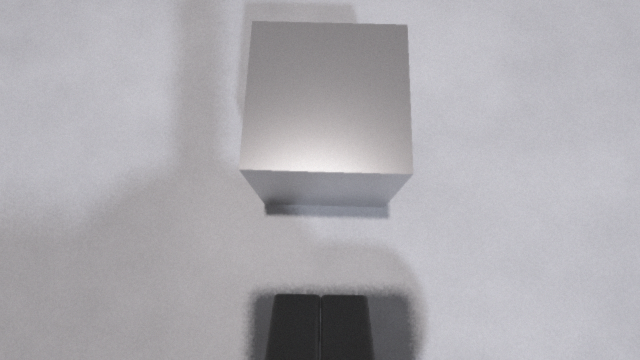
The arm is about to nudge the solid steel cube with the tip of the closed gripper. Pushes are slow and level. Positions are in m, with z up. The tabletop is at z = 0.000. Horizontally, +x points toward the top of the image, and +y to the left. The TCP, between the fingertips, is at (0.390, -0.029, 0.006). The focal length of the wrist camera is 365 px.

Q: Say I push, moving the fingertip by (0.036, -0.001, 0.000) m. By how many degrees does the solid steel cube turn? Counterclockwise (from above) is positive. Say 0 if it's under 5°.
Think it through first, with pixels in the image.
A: The push goes from (320, 303) to (324, 184).
In the image, it goes mostly up.
The center of mass is at (326, 126). Projected to the push's height, it's at (326, 142).
The push's line passes through the center of mass.
Pushing up, through the center of mass, slides it with almost no turn.
Answer: 0

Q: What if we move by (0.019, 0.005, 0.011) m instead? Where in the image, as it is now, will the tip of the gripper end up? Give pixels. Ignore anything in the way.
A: (302, 232)

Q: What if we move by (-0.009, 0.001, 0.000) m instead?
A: (316, 336)

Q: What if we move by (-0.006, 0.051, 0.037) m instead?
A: (54, 345)

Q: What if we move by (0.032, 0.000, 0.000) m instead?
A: (320, 197)
